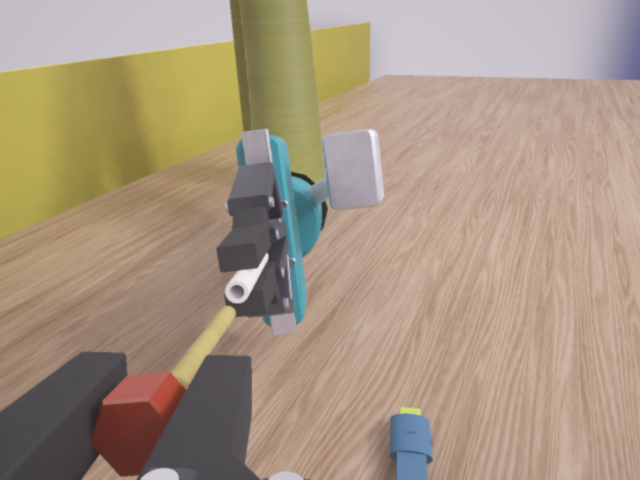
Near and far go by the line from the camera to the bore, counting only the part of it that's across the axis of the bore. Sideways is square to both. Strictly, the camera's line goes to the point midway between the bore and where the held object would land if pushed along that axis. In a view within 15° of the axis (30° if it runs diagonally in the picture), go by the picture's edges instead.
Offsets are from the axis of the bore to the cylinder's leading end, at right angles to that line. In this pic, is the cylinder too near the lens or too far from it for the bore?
Too far

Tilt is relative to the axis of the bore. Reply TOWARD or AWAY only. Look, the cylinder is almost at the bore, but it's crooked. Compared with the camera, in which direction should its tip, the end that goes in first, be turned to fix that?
AWAY

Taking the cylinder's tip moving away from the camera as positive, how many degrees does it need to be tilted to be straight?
2°

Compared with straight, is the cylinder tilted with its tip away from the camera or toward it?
It's tilted with its tip toward the camera.

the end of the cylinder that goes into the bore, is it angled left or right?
right

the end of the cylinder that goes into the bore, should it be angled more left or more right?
left

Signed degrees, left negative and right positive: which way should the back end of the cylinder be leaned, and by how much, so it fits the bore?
+2°
